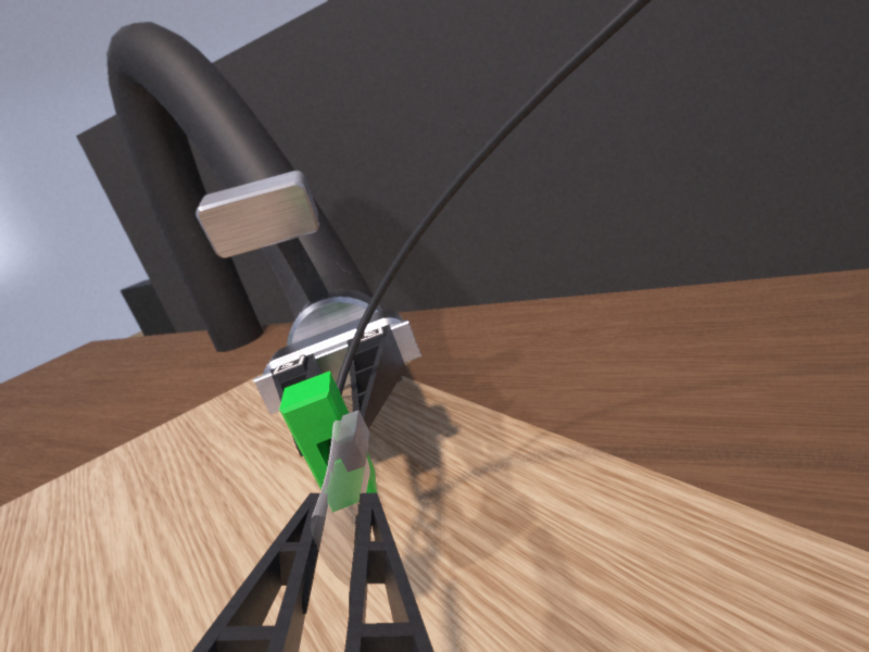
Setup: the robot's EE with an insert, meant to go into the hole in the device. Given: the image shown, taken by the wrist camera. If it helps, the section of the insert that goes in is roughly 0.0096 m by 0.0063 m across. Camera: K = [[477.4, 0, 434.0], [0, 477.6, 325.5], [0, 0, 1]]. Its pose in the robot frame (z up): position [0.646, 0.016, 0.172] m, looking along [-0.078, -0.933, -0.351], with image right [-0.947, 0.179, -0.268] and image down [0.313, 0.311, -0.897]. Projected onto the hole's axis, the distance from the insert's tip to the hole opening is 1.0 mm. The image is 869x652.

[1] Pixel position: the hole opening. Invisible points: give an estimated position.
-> (330, 452)
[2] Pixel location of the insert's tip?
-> (356, 422)
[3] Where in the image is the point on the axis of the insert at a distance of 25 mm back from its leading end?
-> (349, 467)
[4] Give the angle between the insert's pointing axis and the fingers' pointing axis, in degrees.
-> 0
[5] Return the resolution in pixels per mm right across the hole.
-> 2.9
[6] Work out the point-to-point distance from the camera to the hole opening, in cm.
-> 17.6 cm
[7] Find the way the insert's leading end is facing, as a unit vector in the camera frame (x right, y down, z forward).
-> [-0.07, -0.34, 0.94]
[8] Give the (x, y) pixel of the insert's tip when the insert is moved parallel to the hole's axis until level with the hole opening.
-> (356, 420)
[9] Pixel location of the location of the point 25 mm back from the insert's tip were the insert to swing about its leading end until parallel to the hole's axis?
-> (358, 464)
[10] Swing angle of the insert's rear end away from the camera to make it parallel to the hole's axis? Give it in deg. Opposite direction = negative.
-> -2
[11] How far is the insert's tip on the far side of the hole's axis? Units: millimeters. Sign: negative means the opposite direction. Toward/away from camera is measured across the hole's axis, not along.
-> -11.8
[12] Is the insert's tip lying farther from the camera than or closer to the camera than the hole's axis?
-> closer
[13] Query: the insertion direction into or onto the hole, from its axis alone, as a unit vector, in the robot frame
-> [0.00, -1.00, 0.00]
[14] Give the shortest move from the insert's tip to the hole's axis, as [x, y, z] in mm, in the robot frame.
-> [12.2, 0.0, -8.2]
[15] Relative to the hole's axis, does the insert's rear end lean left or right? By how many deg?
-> 6° left
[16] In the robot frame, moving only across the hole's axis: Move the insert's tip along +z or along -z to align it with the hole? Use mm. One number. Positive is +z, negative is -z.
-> -8.2
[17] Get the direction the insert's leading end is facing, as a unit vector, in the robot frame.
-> [-0.11, -0.99, 0.00]
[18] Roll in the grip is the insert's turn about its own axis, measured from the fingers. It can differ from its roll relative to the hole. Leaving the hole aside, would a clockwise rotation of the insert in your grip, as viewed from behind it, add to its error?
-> No
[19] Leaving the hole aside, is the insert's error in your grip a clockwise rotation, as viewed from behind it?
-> No
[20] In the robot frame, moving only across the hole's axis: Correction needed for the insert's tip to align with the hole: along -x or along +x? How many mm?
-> 12.2 mm +x
